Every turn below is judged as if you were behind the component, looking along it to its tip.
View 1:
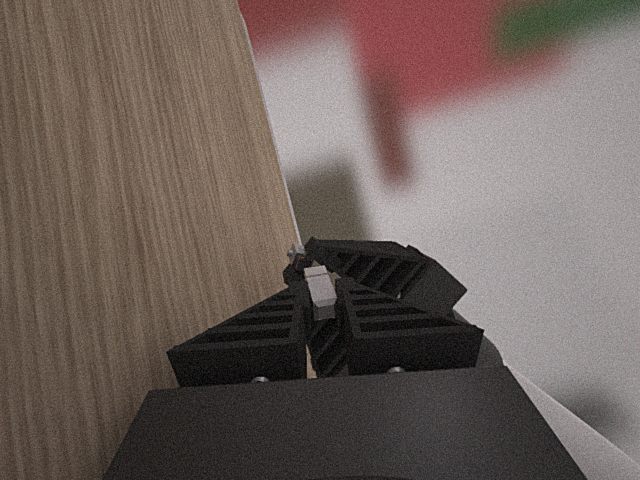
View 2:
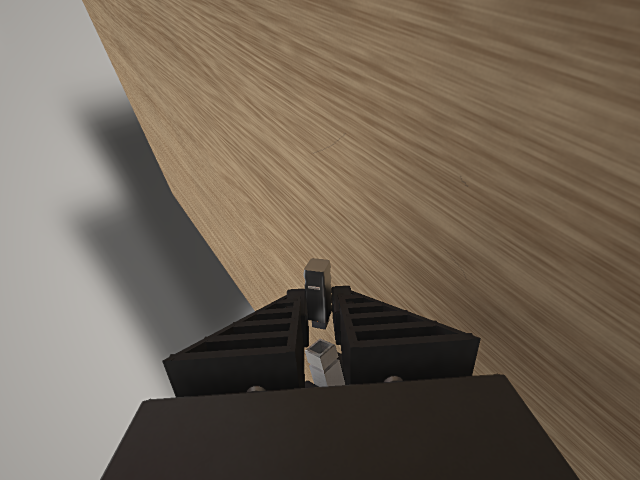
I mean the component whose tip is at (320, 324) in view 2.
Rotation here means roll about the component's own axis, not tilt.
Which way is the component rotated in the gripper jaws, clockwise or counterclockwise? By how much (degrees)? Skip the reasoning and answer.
clockwise, 19°
